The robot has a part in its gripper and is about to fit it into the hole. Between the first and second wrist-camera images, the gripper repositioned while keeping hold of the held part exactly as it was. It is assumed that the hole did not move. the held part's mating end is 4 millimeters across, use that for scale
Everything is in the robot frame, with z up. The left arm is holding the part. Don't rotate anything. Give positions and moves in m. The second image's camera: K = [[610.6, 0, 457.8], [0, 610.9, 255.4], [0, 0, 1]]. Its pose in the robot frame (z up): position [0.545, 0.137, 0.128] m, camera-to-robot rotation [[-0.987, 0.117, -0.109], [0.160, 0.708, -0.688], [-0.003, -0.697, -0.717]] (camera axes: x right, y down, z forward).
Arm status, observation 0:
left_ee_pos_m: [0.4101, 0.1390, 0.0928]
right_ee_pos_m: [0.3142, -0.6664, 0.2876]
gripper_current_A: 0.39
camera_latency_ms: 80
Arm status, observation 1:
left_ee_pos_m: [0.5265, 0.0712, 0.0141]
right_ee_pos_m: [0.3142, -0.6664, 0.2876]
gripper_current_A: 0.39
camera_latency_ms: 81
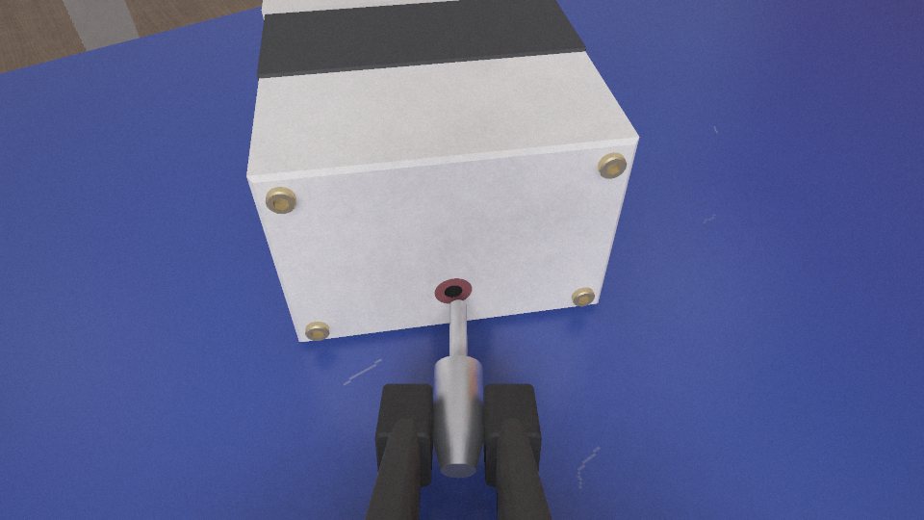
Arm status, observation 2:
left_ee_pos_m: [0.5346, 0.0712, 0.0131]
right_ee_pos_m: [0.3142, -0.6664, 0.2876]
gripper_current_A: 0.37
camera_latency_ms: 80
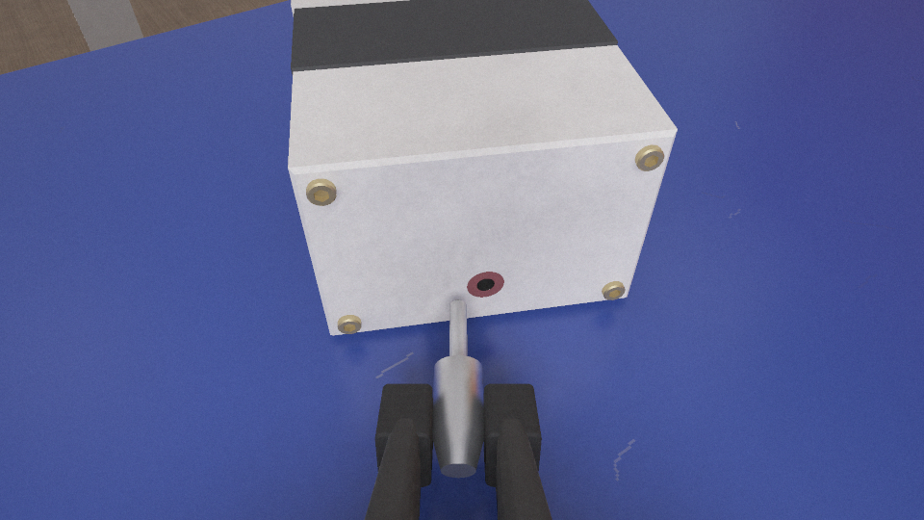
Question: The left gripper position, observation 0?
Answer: [0.4101, 0.1390, 0.0928]
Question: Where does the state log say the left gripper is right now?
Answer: [0.5346, 0.0712, 0.0131]
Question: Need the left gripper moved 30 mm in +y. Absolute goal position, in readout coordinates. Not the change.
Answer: [0.5346, 0.1012, 0.0131]
